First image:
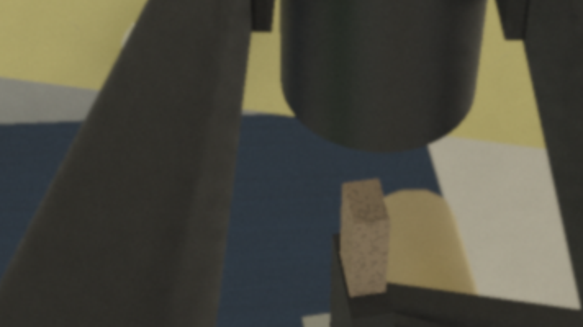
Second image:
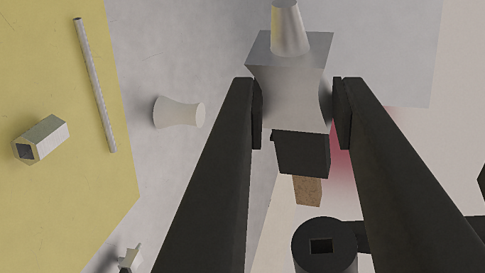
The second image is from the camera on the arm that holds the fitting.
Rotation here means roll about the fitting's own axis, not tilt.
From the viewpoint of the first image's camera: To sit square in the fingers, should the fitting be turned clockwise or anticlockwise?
Clockwise
